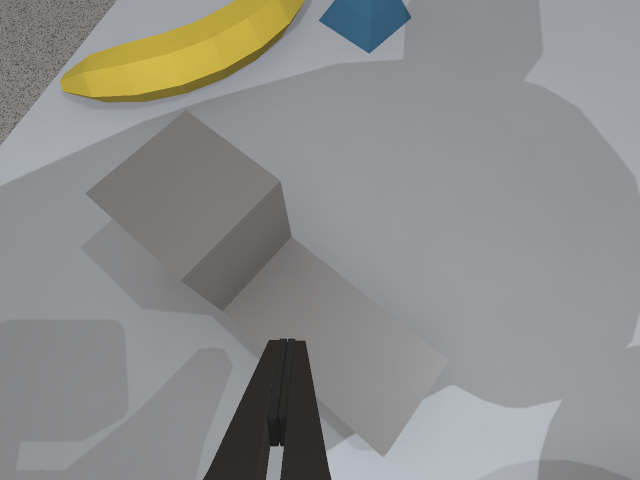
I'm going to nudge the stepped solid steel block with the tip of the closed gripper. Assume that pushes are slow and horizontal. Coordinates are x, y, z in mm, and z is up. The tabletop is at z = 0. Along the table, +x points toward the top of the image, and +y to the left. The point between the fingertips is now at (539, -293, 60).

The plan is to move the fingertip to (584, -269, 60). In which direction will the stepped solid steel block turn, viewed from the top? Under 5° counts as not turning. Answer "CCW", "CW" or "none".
none

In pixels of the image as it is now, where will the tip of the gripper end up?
(224, 216)

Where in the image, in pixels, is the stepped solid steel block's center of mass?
(248, 260)

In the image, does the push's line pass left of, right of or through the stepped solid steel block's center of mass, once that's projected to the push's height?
Through it

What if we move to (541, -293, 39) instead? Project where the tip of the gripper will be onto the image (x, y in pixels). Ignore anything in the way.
(293, 350)

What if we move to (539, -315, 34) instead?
(355, 357)

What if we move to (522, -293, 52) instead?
(291, 415)

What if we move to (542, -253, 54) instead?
(165, 345)

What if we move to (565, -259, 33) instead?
(211, 288)

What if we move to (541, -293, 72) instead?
(284, 339)

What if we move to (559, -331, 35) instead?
(396, 302)

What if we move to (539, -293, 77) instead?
(282, 345)
